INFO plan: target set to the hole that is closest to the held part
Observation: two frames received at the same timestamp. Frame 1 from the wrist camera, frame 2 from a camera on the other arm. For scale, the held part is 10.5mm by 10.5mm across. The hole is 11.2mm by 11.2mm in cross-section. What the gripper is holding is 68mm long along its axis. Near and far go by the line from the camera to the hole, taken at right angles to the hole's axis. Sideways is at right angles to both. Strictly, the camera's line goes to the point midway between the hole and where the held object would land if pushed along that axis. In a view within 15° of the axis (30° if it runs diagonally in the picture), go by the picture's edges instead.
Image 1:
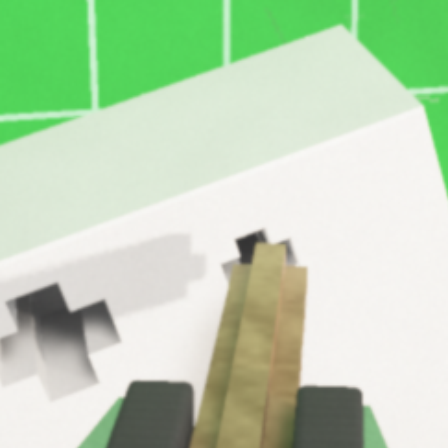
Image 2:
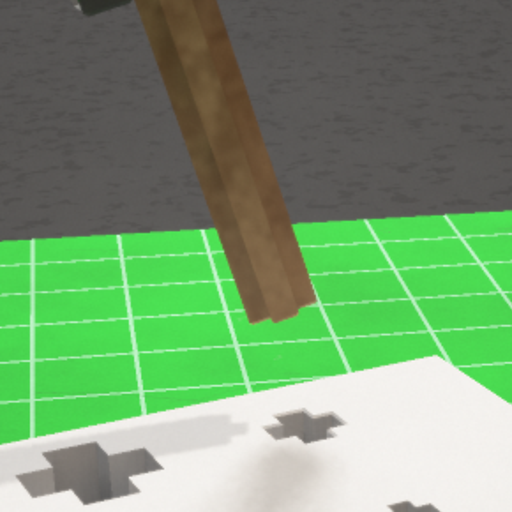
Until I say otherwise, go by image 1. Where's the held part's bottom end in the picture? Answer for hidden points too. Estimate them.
(270, 277)
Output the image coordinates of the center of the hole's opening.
(259, 265)
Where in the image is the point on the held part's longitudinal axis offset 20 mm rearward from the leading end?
(261, 335)
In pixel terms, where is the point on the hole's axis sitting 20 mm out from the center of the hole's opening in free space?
(289, 327)
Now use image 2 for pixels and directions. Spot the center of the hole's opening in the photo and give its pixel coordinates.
(304, 425)
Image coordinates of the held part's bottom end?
(283, 311)
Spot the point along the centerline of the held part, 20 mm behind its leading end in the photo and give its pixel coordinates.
(238, 183)
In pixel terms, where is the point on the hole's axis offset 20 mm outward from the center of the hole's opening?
(300, 298)
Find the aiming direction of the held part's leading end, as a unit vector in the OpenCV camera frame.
[0.28, 0.88, 0.39]
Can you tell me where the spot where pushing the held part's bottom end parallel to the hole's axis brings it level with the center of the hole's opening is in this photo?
(287, 410)
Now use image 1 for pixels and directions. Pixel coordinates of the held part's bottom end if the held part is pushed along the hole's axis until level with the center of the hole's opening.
(247, 230)
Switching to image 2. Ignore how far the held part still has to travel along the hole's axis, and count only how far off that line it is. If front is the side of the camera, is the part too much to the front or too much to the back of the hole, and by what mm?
Too much to the back, 6 mm.
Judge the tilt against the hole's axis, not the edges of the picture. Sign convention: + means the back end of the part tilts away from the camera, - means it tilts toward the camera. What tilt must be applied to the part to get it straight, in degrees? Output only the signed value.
-4
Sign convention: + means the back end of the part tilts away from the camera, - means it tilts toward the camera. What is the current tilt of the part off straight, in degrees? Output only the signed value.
+4
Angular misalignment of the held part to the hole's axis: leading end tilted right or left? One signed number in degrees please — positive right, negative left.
16
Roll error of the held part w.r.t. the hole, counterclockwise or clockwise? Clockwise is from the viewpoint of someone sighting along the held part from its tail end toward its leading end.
clockwise
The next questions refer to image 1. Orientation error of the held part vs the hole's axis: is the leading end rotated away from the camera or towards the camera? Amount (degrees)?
12° away
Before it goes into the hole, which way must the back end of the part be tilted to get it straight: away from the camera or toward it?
The back end must be tilted 12° away from the camera.
